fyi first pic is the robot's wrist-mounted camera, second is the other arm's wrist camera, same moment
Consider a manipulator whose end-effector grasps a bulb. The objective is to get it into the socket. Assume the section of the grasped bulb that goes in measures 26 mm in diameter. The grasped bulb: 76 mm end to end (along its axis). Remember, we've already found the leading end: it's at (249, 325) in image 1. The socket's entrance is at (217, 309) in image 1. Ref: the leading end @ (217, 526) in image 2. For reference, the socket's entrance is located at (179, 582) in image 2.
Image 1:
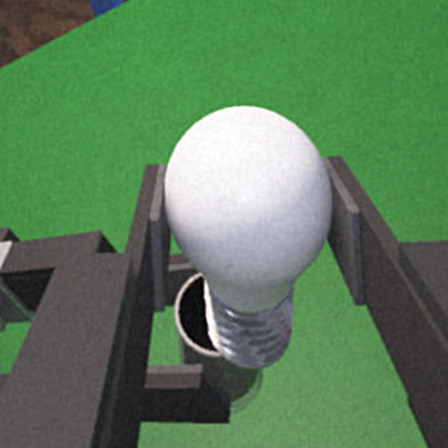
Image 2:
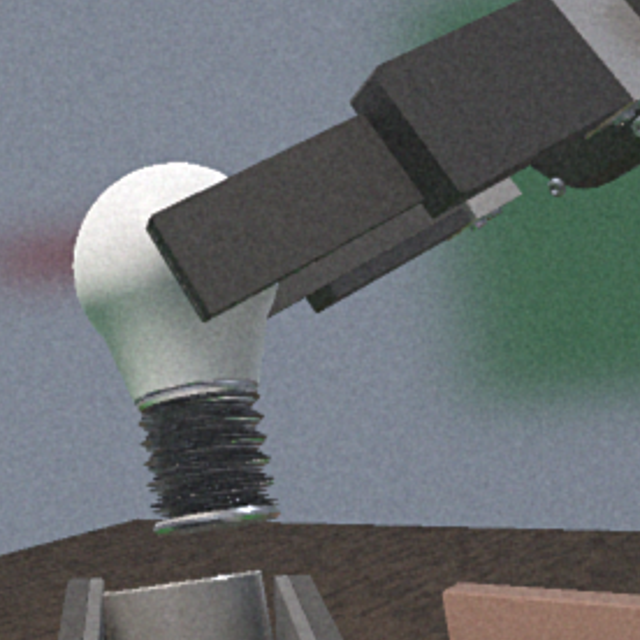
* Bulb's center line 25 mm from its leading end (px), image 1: (248, 269)
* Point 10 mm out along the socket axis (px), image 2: (171, 523)
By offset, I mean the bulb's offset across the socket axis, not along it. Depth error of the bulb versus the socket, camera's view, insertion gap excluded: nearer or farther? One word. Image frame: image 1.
nearer
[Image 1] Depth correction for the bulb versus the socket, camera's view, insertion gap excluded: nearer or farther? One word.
farther
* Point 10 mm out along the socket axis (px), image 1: (216, 288)
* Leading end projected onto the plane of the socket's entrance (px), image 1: (250, 344)
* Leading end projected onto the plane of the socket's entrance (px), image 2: (225, 575)
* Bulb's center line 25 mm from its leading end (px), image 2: (197, 399)
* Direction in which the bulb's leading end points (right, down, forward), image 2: [0.13, 0.92, -0.38]
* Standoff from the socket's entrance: 8.9 mm
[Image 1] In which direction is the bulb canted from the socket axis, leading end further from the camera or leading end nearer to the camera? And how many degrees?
0°
